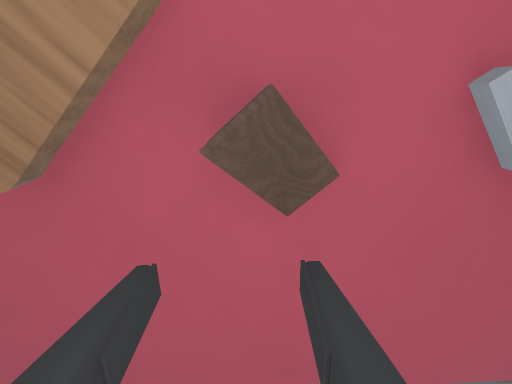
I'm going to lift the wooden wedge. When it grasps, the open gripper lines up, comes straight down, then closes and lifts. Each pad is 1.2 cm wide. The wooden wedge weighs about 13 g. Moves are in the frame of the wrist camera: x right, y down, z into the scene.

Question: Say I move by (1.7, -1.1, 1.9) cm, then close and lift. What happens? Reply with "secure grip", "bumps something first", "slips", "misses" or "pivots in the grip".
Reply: misses

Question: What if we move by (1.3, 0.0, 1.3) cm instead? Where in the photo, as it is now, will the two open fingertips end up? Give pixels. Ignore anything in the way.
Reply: (203, 268) and (328, 265)

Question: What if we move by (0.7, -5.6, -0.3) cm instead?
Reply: (179, 108) and (324, 104)

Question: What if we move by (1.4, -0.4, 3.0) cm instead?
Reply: (212, 249) and (320, 246)

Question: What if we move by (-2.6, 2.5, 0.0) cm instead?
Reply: (81, 354) and (222, 350)

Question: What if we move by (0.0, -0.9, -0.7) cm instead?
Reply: (152, 257) and (303, 254)
